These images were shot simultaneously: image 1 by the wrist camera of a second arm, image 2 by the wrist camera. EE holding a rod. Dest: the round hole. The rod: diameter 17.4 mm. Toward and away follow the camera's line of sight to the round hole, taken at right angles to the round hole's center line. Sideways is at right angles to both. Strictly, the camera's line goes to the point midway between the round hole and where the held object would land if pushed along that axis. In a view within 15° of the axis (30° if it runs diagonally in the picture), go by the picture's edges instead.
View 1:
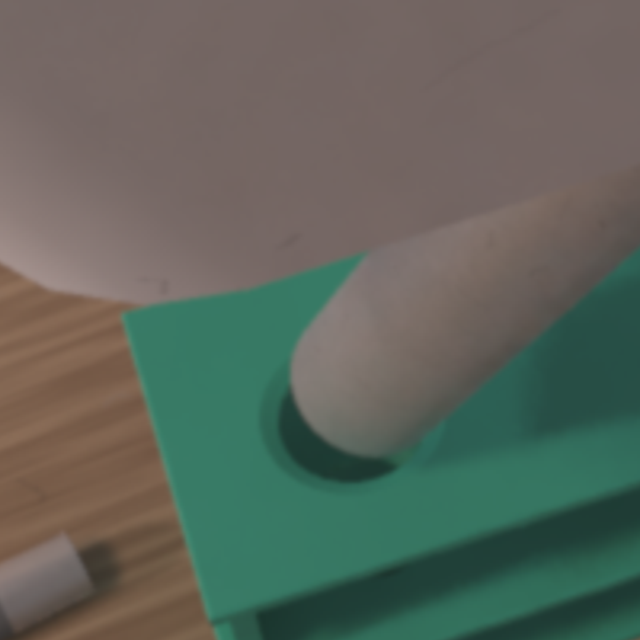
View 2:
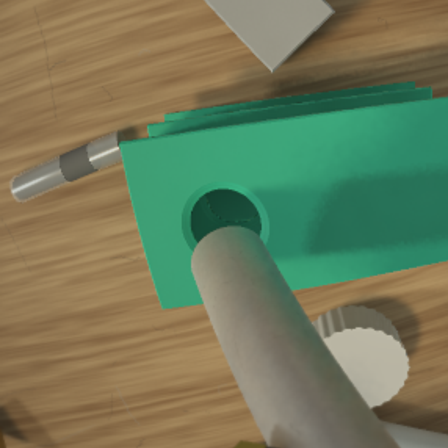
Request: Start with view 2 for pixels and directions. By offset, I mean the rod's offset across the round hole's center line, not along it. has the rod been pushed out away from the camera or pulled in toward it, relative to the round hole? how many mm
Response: pushed out away from the camera, 2.8 mm

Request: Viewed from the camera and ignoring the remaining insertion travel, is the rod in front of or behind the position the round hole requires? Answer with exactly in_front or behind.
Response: behind

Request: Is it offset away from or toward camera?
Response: Away

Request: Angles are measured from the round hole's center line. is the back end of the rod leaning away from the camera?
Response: yes

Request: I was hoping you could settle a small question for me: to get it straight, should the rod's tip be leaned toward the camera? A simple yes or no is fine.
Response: No

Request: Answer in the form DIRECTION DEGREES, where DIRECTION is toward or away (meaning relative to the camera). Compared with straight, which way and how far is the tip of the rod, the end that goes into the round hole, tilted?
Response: toward 7.8

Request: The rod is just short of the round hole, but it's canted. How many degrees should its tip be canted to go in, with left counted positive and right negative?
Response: -23.3°

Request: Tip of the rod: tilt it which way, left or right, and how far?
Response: 23.3° to the right

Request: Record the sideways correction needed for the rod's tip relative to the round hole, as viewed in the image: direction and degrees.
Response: Right, 23.3°

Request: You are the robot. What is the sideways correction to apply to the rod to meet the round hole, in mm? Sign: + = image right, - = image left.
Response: -2.8 mm

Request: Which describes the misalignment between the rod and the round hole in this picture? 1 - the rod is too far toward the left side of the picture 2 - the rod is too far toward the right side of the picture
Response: 2

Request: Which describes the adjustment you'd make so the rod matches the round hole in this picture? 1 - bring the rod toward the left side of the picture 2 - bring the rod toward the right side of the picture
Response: 1
